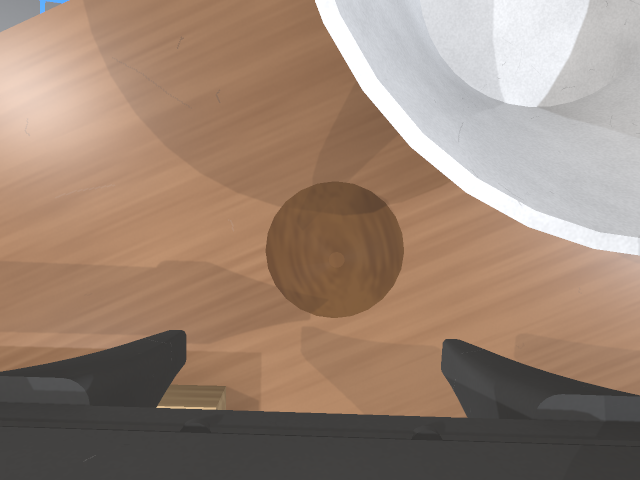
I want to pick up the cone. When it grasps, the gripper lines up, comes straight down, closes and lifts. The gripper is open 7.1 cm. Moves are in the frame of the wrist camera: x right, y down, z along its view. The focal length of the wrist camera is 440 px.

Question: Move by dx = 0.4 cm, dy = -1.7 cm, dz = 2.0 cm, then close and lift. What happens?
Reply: The fingers miss it, and close on air.

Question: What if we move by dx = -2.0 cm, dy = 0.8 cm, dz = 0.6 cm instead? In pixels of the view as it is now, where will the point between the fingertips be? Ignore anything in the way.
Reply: [247, 374]
